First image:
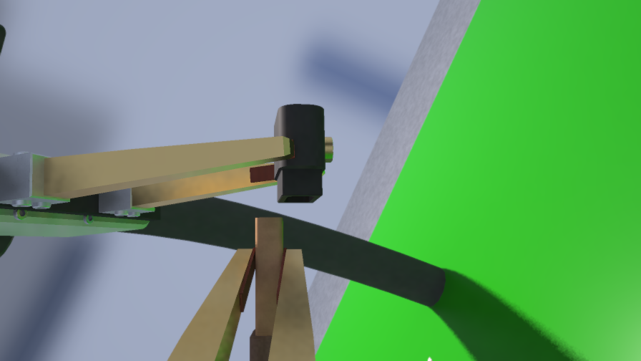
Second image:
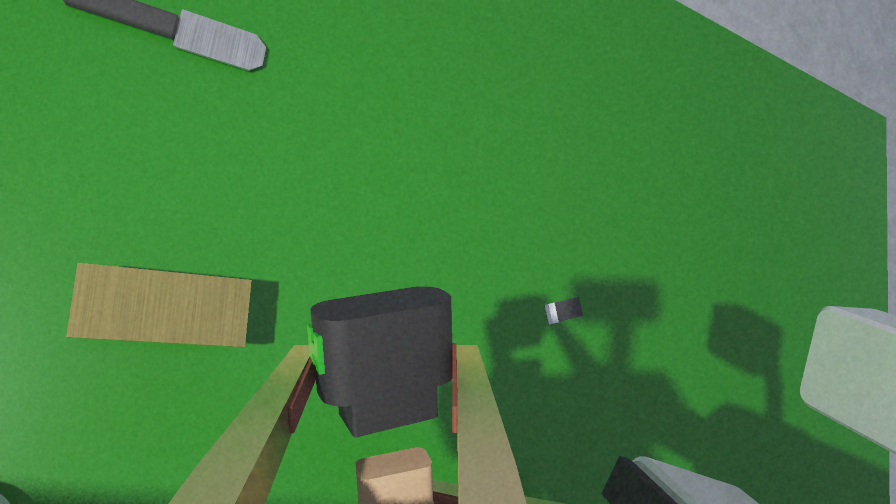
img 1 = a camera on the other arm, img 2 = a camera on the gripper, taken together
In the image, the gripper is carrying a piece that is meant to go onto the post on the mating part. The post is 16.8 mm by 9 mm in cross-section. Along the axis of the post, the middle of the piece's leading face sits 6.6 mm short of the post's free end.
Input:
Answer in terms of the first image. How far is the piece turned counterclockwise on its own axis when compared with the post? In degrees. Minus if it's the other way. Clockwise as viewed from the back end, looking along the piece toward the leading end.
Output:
6
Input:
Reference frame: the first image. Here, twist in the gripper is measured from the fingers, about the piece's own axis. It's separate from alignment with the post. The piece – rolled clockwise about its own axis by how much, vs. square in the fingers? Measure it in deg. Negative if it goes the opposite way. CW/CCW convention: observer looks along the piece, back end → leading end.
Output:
-25
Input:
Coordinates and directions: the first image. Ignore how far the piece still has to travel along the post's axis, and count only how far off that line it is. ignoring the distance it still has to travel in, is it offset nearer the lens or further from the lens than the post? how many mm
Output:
nearer the lens, 1.6 mm
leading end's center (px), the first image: (298, 199)
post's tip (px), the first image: (269, 219)
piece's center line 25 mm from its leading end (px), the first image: (297, 129)
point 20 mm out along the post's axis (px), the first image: (269, 162)
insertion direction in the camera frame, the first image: [0.02, 0.99, -0.16]
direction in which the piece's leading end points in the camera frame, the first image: [0.02, 0.99, -0.16]
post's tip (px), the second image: (393, 462)
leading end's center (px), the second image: (388, 415)
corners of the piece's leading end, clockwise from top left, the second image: (337, 413), (418, 395), (439, 417), (353, 438)
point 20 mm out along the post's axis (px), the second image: (389, 383)
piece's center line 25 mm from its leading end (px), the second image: (383, 318)
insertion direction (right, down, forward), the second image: [0.02, 0.97, 0.25]
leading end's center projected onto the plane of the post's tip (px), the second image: (389, 440)
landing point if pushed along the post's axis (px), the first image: (299, 218)
